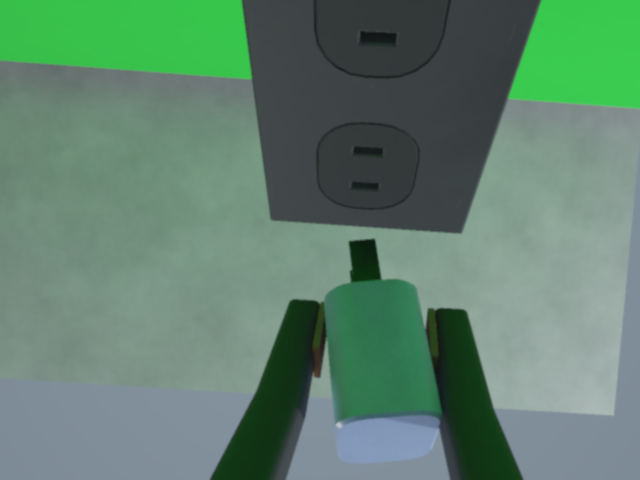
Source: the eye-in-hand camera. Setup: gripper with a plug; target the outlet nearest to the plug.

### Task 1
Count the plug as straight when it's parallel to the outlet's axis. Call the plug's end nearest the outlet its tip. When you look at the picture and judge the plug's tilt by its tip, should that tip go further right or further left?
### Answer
The tip should go further right.

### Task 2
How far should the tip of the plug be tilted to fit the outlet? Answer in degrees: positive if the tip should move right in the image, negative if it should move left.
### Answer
+9°

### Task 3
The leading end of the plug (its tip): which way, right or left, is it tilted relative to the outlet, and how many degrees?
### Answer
Left, 9°

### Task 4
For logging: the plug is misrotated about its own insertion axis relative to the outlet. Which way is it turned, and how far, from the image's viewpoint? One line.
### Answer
counterclockwise 3 degrees

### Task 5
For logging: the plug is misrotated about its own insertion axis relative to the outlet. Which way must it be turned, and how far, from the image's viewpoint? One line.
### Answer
clockwise 3 degrees

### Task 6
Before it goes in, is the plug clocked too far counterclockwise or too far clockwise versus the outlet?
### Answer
counterclockwise

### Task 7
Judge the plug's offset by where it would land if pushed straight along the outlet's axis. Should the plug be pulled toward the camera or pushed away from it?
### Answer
pulled

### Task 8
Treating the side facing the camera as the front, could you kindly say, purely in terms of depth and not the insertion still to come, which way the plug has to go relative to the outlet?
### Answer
Toward the front

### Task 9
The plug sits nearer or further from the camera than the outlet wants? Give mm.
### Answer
Further, 8.9 mm.
